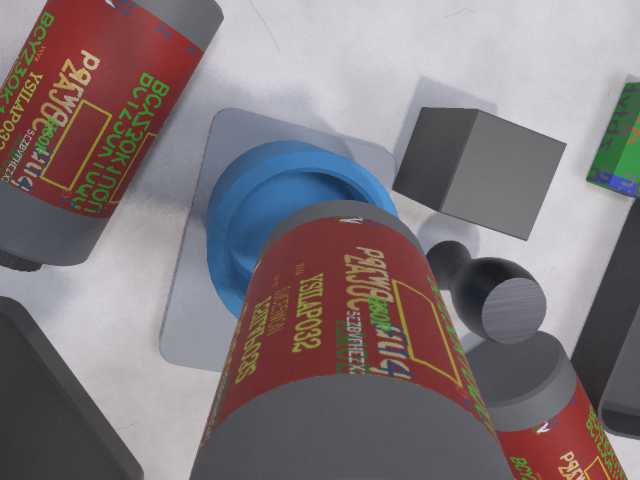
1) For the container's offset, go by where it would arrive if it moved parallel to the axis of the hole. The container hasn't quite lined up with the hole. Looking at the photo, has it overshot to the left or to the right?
It has overshot to the right.

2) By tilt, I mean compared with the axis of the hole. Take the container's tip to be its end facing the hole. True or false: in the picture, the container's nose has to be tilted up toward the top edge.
False

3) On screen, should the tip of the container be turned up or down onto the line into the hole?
down

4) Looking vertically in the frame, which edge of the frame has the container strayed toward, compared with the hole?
The bottom edge

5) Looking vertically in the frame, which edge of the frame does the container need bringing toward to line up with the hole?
The top edge

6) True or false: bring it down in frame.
False

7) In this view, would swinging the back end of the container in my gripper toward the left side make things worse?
Yes

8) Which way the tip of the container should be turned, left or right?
It should be turned to the left.

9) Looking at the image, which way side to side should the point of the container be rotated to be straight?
Left
